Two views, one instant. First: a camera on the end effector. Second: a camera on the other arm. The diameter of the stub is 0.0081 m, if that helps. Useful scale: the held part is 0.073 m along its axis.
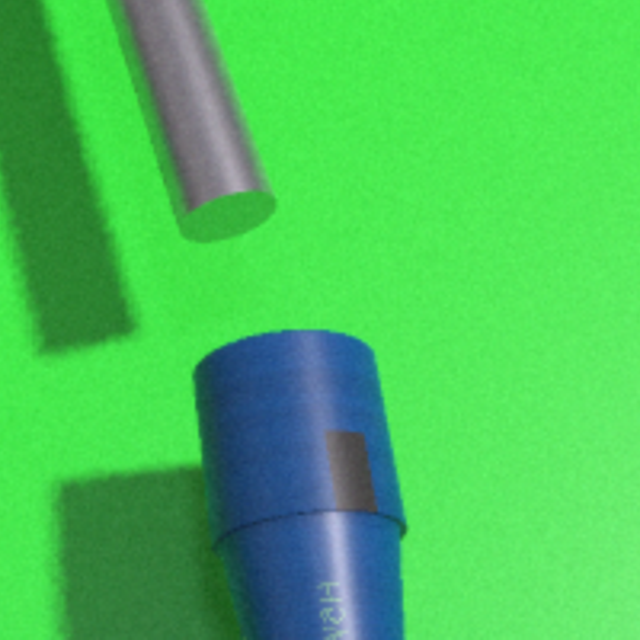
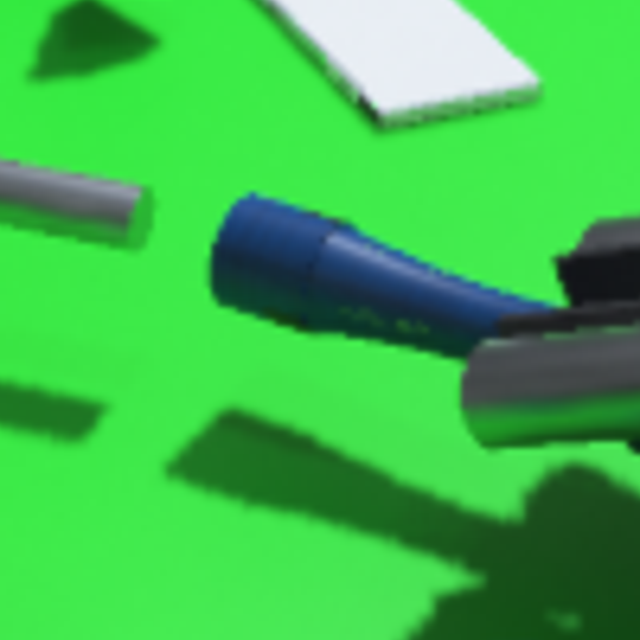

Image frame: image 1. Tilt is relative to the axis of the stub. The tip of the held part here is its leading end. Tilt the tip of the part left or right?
Left
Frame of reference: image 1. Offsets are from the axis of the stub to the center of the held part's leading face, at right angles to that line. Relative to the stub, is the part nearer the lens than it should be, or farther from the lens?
Farther
